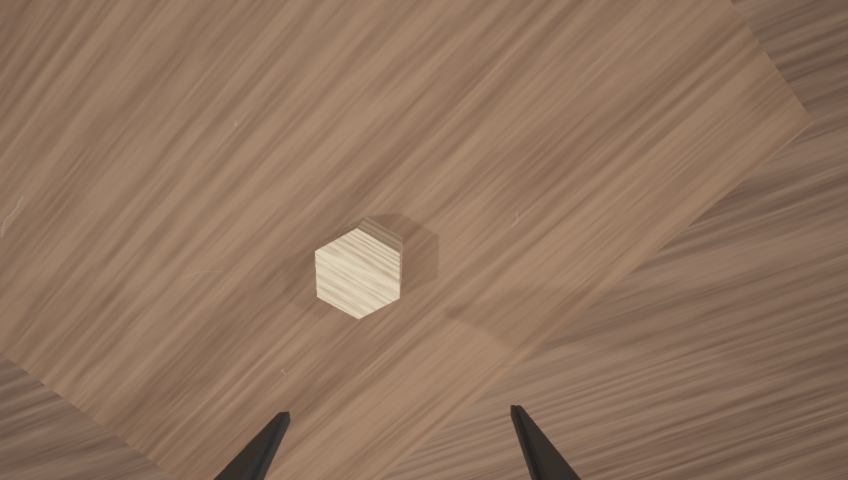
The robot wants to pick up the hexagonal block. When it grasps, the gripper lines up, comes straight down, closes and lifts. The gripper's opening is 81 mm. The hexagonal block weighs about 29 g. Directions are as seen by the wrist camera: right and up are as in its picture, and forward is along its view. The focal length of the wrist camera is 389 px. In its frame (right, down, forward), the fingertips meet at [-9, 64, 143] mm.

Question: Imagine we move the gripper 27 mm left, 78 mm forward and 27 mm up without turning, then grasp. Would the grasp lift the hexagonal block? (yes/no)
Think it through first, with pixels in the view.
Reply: Open fingertips: [290, 307] and [432, 303]
Their height above the table: 13 mm
Way in: clear.
The fingers overlap it by 18 mm from their tips.
They only catch its edge, so the first finger pushes it aside.
Answer: no

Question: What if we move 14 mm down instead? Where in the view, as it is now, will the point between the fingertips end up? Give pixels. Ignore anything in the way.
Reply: [400, 451]

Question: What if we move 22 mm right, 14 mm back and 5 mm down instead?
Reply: [462, 447]

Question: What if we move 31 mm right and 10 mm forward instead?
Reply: [480, 400]
